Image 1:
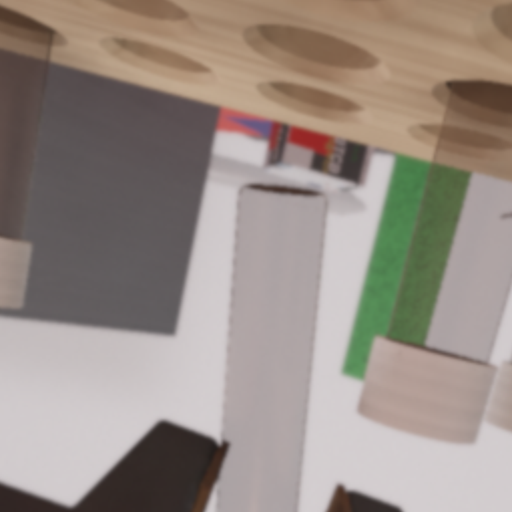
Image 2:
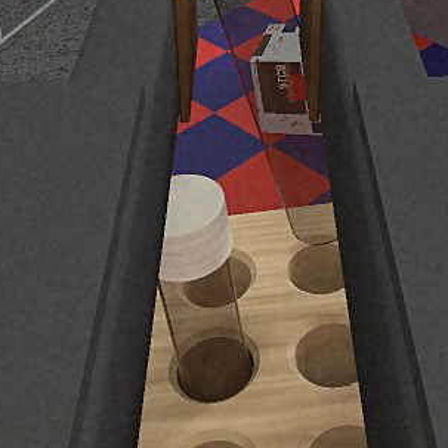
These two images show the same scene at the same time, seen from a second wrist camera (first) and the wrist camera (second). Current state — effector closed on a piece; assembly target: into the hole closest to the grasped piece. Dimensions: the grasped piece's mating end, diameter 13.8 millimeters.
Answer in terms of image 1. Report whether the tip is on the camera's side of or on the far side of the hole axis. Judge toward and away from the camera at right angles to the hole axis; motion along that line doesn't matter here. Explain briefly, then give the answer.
Image 1: tip at x=283, y=190, hole at x=315, y=103
Image 2: tip at x=323, y=223, hole at x=321, y=263
Let g be the gap along the axis, d the offset away from image 1's camera, and s the offset to the right in image 1
s ≈ -1.7 mm
In image 1 it looks 12.6 mm out along the axis: 0.98 g + 0.21 d = 12.6
In image 2 it looks 7.9 mm out along the axis: 0.72 g + 0.69 d + 0.03 s = 7.9
Solving: g = 13.4 mm, d = -2.4 mm
Answer: camera's side
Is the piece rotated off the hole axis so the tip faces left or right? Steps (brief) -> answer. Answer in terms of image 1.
Tip at x=283, y=190
30 mm back along its center line: x=267, y=386
If it were straight, that would be at x=241, y=382
The difference has a component of 26.4 px right
At about 6.24 px/mm, that's 26.4 / 6.24 = 4.2 mm
Its rear end leans asin(4.2 / 30) = 8° that way, so its tip points left
Answer: left
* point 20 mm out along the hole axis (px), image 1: x=284, y=238
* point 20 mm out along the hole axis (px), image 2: x=311, y=192
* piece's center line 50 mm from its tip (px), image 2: x=259, y=21
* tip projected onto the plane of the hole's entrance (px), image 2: x=329, y=270
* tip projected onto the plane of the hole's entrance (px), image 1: x=304, y=96
